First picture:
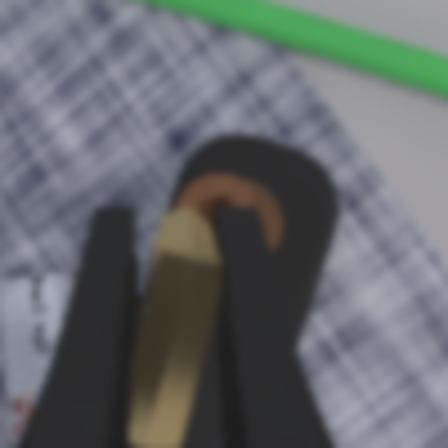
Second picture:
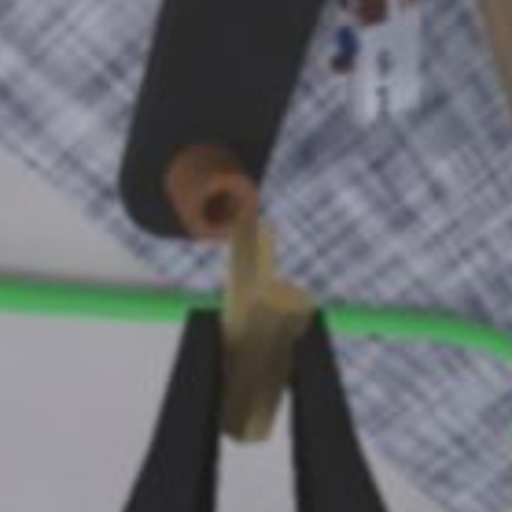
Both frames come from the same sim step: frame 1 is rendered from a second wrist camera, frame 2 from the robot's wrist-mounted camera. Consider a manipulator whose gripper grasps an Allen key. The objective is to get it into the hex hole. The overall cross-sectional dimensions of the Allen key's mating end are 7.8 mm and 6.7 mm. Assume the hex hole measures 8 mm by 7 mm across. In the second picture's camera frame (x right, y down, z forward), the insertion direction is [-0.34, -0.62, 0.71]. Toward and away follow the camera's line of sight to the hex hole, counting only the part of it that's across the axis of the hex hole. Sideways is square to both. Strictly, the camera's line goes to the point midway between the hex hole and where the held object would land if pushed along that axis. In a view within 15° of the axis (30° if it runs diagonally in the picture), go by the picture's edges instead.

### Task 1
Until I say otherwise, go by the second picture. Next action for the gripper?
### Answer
Tilt the Allen key's rear end 14° to the right and 17° away from the viewer, pivoting on its tip. Turn it 2° clockwise, as seen from its rear end. Shift the Allen key 1.9 mm to the left and 1.8 mm away from the viewer. Then guide it straight in.
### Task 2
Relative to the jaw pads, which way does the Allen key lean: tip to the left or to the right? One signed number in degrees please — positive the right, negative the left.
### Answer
0
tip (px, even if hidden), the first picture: (182, 234)
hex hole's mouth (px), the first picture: (218, 220)
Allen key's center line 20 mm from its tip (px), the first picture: (183, 256)
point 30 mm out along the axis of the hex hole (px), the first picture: (142, 209)
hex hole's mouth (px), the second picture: (221, 208)
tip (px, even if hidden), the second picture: (251, 237)
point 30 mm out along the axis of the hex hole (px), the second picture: (284, 318)
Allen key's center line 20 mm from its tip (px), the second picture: (250, 300)
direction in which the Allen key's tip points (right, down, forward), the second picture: [0.00, -0.53, 0.85]
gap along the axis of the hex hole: 12.4 mm
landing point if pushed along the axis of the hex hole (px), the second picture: (227, 195)
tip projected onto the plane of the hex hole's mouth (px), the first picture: (211, 237)
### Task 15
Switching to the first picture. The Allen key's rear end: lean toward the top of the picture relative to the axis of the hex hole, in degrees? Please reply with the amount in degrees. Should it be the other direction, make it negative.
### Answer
-7
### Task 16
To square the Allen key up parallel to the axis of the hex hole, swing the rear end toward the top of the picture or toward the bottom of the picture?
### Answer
up
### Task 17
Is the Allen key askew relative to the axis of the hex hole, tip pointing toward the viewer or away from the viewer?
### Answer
away
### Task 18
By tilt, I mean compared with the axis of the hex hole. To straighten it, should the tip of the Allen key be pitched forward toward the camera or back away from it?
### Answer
The tip should be pitched forward toward the camera.
